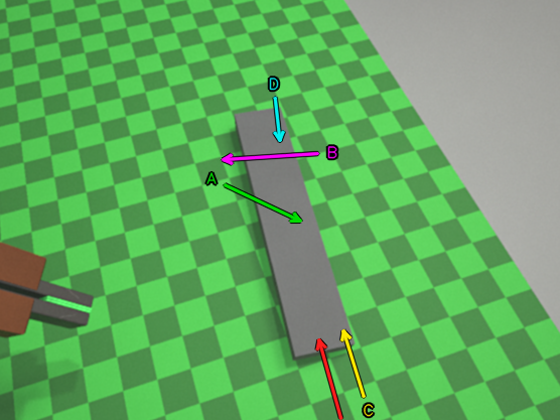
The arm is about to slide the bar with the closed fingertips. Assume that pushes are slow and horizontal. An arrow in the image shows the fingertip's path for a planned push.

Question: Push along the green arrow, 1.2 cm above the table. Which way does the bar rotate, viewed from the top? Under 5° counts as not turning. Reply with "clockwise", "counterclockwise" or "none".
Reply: clockwise
